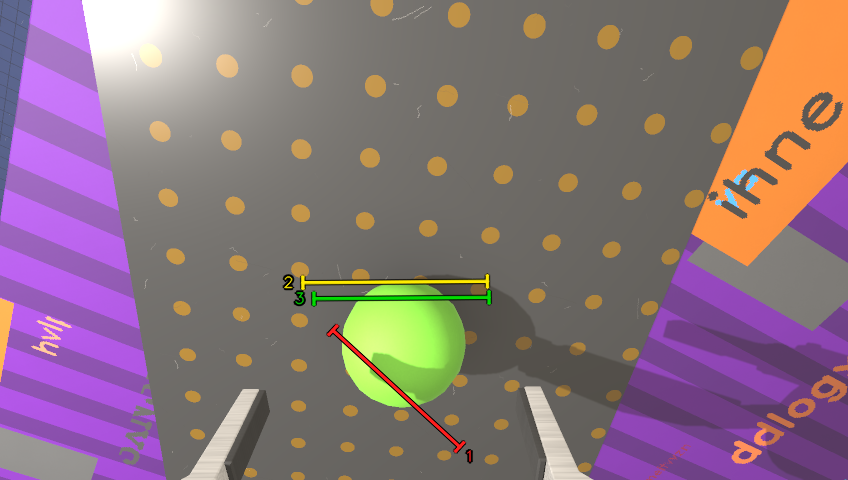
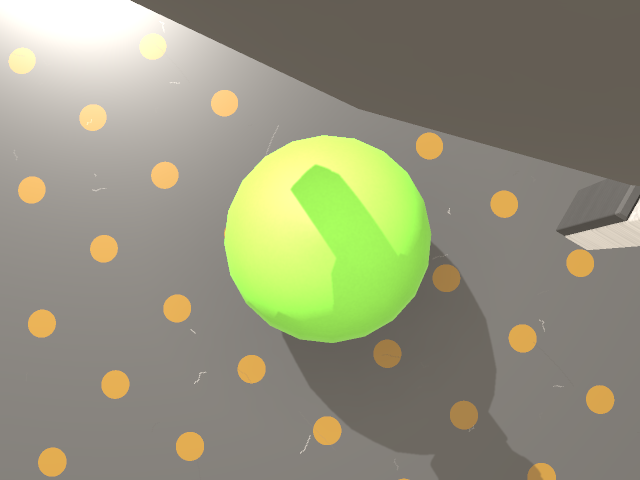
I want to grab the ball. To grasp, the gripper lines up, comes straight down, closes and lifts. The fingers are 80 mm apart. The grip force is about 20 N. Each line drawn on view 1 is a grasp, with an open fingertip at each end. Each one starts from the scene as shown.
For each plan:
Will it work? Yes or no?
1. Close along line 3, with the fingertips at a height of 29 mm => No
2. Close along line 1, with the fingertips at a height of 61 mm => No
